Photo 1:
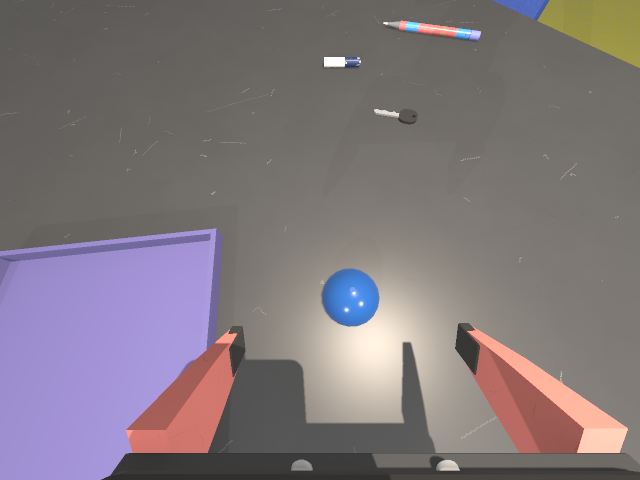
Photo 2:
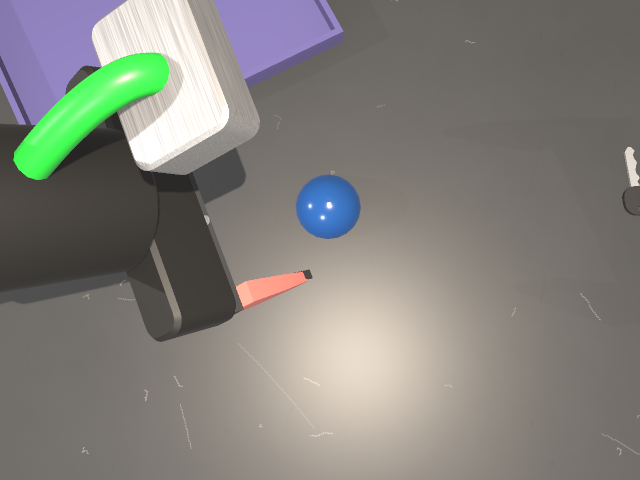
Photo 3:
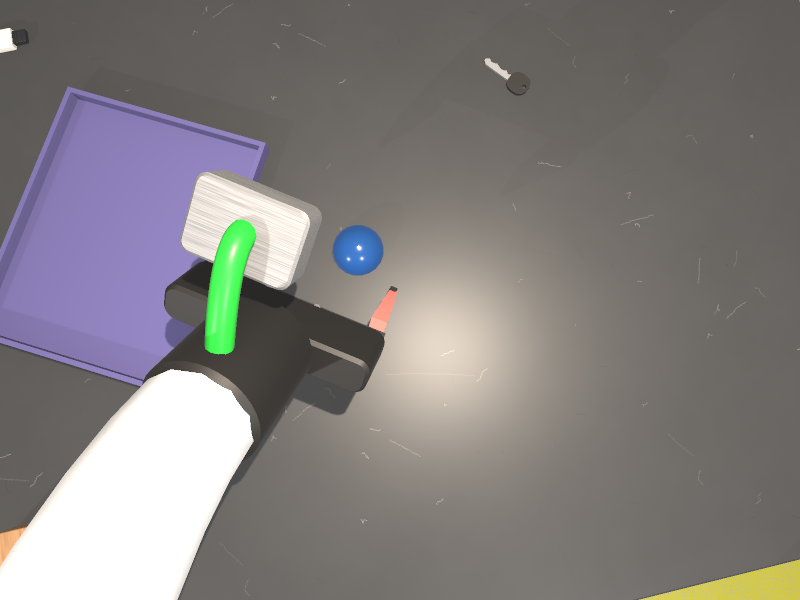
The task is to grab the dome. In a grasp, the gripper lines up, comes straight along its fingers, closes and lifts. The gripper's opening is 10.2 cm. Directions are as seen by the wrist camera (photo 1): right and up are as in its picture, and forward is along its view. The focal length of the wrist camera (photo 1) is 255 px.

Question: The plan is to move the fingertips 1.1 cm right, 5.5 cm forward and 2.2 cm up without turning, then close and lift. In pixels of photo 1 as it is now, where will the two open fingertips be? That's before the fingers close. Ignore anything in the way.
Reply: [283, 277] and [429, 274]

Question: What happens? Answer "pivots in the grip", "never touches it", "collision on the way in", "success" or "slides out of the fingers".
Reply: slides out of the fingers

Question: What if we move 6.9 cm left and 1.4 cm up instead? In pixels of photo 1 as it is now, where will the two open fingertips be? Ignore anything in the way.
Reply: [102, 309] and [311, 306]

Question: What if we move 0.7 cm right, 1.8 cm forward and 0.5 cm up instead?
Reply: [265, 316] and [450, 314]

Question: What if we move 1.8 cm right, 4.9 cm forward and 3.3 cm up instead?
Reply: [292, 262] and [443, 259]

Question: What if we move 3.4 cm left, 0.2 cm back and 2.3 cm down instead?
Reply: [172, 388] and [385, 386]

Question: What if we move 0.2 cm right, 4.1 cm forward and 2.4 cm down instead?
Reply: [267, 350] and [425, 348]

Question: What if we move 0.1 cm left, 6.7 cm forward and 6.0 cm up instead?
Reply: [269, 224] and [406, 221]

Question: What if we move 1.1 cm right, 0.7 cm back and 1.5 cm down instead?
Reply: [264, 376] and [489, 374]

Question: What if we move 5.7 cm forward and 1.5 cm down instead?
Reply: [268, 328] and [412, 326]
